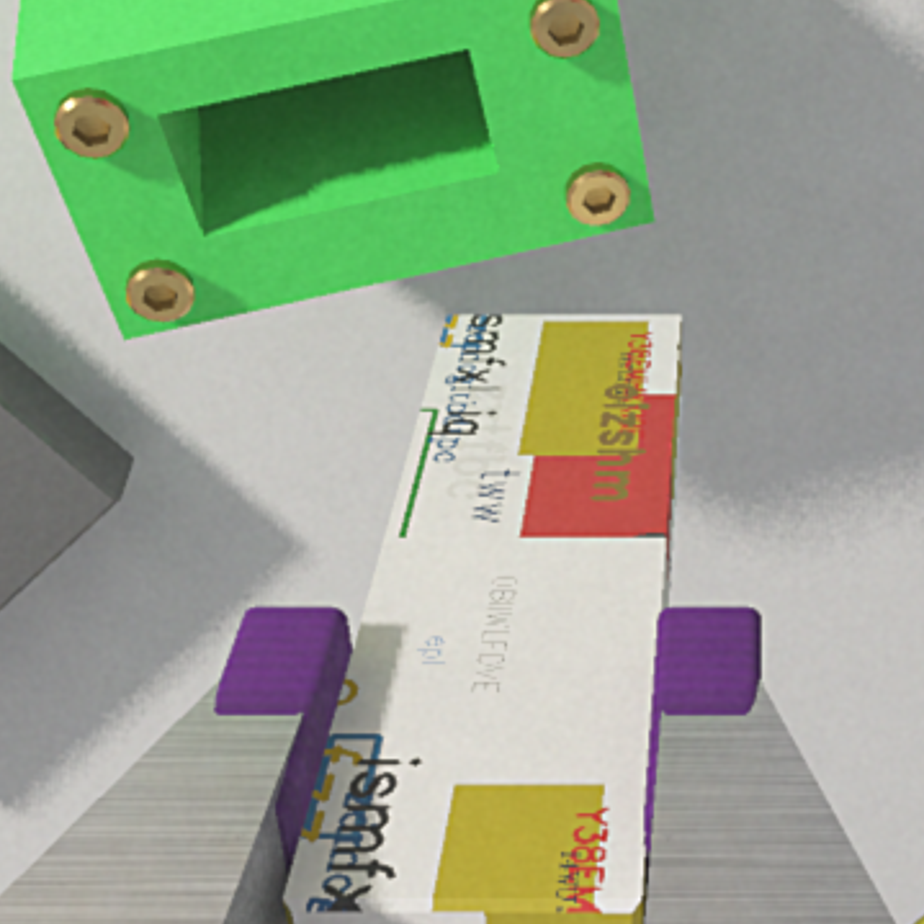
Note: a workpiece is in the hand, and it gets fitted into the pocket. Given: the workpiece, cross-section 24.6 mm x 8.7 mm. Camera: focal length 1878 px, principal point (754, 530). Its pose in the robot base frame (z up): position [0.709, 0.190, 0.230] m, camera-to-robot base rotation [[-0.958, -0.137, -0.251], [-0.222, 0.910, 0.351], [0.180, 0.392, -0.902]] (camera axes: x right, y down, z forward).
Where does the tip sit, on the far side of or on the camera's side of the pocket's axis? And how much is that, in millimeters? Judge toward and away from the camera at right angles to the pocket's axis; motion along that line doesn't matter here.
far side, 26.2 mm
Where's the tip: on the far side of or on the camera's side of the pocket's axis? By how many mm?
far side, 26.2 mm
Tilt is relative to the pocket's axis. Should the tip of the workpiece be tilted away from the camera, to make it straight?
No
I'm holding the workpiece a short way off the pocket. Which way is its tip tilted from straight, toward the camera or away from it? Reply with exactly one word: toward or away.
away
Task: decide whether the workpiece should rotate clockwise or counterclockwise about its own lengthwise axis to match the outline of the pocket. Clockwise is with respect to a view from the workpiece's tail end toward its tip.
counterclockwise
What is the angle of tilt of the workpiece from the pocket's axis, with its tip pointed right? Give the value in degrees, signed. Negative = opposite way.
12
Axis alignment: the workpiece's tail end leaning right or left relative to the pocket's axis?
left
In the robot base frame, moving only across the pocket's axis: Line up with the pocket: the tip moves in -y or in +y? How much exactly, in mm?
-y, 16.5 mm
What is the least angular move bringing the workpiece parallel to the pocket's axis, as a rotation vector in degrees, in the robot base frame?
[-4, -14, 4]
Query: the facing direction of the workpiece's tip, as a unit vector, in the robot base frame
[-0.13, -0.23, -0.96]
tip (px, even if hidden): (566, 349)
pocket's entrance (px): (333, 144)
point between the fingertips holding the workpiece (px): (508, 670)
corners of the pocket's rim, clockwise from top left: (156, 114), (469, 48), (498, 172), (202, 237)
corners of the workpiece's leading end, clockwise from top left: (454, 318), (674, 318), (676, 378), (460, 378)
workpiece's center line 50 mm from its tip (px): (518, 638)
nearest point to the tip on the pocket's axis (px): (337, 171)
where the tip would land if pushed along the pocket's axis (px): (559, 322)
